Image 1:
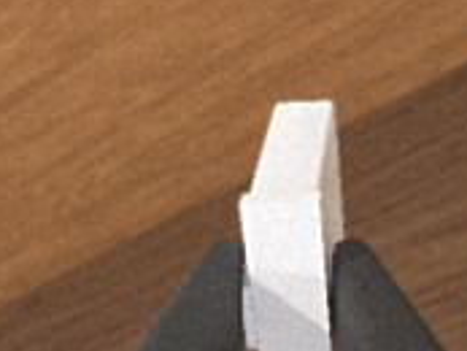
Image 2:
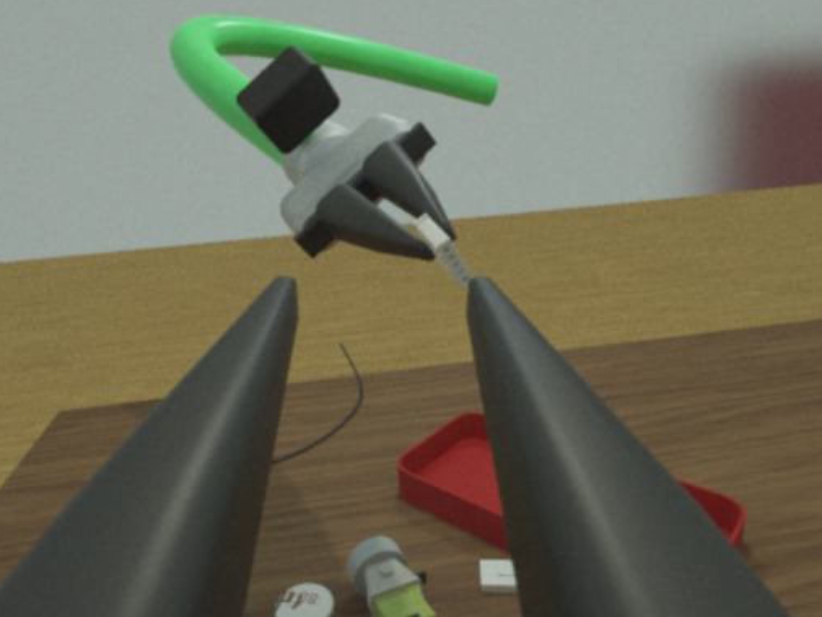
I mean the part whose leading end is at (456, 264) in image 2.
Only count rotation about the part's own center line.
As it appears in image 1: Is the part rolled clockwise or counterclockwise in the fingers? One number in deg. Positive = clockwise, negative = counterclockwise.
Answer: -5
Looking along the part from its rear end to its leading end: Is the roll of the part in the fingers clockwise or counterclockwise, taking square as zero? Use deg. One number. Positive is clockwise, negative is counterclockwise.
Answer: -5
